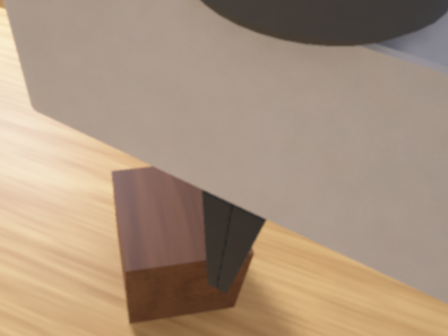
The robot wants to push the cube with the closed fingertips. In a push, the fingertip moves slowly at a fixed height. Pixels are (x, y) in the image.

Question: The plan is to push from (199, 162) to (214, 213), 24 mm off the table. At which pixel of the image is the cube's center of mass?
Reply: (175, 241)

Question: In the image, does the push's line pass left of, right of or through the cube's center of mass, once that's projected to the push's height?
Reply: Right of it

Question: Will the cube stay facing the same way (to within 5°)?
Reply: No.
